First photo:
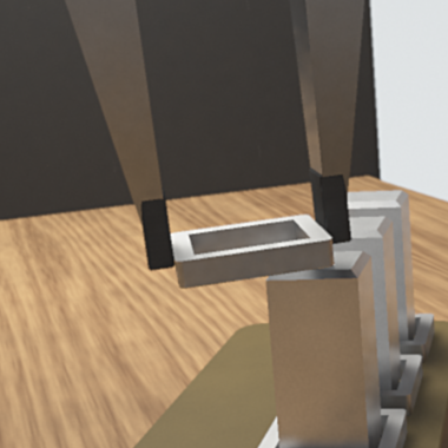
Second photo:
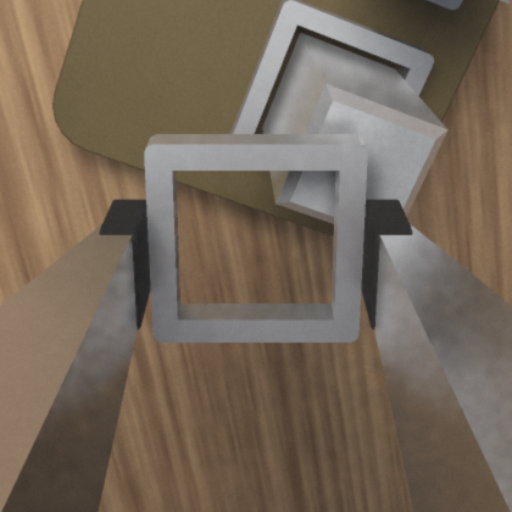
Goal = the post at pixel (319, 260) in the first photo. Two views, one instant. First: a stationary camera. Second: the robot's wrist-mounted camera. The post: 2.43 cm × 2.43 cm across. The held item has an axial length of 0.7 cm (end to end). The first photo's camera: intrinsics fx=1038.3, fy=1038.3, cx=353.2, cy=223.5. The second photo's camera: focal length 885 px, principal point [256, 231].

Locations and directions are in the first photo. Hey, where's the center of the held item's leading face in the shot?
[250, 262]
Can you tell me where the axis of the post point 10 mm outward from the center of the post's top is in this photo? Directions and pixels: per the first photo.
[317, 224]
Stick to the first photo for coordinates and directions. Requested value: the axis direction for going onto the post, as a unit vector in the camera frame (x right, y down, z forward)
[0.06, 0.98, 0.20]
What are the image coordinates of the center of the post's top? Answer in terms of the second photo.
[362, 170]
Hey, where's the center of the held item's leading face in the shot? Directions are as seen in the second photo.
[256, 233]
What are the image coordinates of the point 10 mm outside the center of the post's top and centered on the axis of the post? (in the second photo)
[371, 189]
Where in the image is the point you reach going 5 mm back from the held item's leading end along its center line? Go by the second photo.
[256, 244]
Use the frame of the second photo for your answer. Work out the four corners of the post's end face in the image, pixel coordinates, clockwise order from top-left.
[332, 100], [436, 139], [389, 236], [290, 201]
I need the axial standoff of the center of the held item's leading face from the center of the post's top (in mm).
4 mm
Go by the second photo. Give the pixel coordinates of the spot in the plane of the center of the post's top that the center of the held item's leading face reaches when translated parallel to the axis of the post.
[255, 225]
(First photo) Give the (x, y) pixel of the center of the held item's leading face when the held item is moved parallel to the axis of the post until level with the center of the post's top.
[251, 277]
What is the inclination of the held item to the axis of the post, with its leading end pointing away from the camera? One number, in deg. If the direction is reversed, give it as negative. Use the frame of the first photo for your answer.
0
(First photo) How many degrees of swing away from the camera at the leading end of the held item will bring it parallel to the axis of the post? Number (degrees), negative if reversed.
0
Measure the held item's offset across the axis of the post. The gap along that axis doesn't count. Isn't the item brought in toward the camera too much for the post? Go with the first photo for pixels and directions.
Yes
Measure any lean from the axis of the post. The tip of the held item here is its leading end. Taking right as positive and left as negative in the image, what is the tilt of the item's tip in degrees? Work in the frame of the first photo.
2°
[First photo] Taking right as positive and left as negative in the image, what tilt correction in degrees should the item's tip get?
-2°
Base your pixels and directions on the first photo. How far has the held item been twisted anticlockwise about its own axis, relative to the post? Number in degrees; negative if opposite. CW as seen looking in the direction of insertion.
21
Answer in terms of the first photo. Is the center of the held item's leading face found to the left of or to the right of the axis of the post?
left
